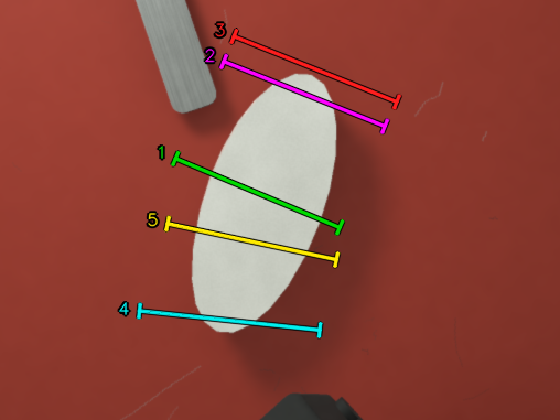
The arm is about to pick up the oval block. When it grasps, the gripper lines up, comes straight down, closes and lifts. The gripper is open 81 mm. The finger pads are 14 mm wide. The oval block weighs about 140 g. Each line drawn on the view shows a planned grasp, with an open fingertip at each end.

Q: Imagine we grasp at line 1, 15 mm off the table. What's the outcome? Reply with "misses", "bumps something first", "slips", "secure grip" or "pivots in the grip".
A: secure grip
